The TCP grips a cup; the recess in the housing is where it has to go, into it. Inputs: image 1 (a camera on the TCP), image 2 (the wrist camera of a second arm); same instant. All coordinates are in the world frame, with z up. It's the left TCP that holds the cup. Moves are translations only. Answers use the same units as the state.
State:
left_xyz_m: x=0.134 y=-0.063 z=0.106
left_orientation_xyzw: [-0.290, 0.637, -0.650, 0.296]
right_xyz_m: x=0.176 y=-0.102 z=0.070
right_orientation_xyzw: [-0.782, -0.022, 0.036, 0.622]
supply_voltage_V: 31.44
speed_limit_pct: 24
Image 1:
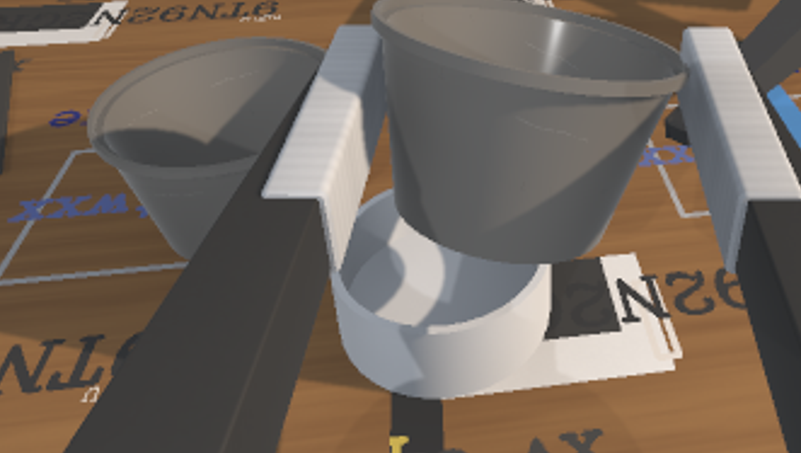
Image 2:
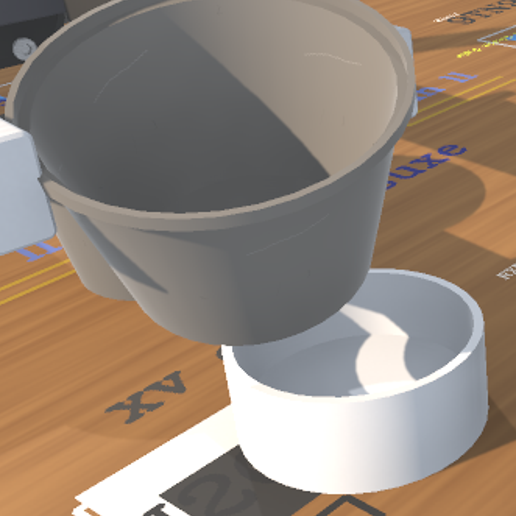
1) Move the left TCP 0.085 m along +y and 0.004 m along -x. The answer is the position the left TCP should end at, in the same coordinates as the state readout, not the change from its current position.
x=0.130 y=0.022 z=0.106
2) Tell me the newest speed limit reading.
24%
